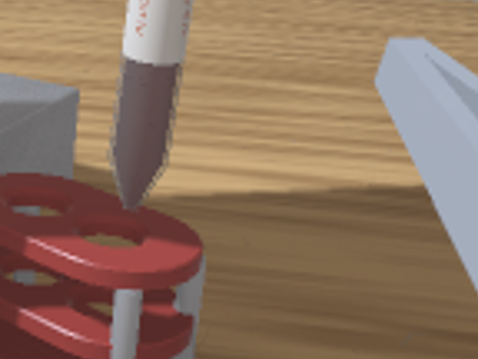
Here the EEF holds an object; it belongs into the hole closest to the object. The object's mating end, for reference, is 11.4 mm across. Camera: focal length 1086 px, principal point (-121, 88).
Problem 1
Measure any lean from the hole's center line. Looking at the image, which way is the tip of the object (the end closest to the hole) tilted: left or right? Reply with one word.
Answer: left
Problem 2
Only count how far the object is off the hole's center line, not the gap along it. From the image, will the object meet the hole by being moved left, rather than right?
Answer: Yes
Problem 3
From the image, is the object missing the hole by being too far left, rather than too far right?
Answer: No
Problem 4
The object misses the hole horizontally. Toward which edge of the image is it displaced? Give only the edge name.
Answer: right
